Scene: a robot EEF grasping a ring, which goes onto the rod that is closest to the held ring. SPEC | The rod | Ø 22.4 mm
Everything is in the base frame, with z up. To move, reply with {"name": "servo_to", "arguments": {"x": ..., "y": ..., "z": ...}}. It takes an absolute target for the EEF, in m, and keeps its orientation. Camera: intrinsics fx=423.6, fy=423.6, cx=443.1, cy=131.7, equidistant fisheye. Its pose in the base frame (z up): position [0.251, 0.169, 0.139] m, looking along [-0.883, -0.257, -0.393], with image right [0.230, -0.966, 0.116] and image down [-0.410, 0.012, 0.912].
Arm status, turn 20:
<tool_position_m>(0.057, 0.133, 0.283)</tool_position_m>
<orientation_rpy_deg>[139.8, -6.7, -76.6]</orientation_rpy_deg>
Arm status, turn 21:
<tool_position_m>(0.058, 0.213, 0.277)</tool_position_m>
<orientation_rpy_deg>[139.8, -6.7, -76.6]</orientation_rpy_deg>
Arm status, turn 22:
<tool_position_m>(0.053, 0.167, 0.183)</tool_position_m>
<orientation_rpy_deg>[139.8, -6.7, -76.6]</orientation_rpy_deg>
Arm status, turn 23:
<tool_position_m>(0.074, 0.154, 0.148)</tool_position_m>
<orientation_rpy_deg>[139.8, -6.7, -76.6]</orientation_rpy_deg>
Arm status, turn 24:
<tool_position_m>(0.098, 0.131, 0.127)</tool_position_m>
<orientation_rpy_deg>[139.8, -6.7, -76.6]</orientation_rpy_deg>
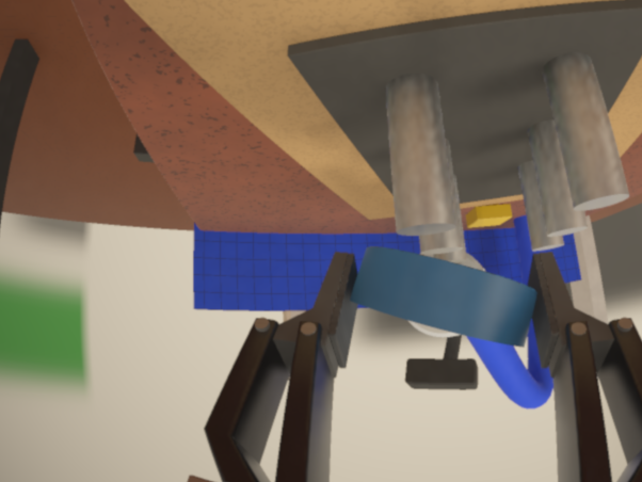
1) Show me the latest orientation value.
[139.8, -6.7, -76.6]
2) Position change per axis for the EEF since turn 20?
(0.041, -0.002, -0.156)
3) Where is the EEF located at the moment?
(0.098, 0.131, 0.127)
